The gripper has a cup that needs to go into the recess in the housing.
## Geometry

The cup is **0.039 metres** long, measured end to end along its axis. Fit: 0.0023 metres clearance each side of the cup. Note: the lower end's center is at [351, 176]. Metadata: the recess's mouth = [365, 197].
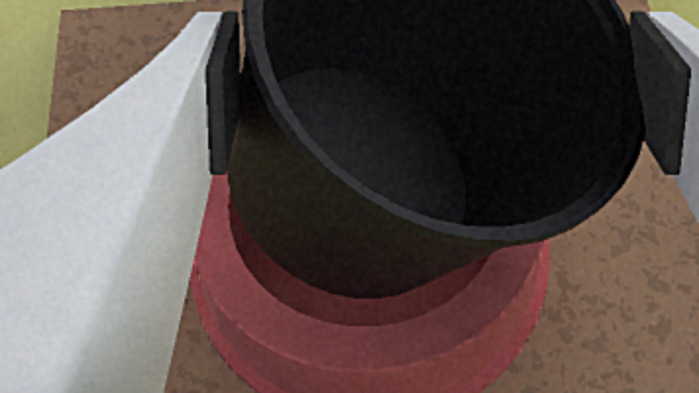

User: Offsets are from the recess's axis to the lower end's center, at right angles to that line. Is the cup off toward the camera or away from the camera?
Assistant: toward the camera
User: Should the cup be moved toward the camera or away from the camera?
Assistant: away from the camera
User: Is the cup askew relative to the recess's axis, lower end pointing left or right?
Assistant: left
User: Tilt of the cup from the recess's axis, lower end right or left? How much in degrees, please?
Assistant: left, 22°
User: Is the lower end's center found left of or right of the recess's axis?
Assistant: left
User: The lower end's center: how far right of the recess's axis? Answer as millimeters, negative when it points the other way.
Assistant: -1.9
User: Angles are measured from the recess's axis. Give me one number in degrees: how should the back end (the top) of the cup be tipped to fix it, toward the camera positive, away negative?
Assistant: -4°
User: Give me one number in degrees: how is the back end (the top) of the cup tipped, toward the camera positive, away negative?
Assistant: +4°
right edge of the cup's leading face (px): [467, 188]
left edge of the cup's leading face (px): [226, 164]
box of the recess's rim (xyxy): [229, 84, 503, 326]
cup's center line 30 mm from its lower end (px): [428, 75]
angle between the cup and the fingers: 55°
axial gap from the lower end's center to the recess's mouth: 8.3 mm
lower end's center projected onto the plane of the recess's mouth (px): [353, 203]
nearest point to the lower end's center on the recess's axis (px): [363, 170]
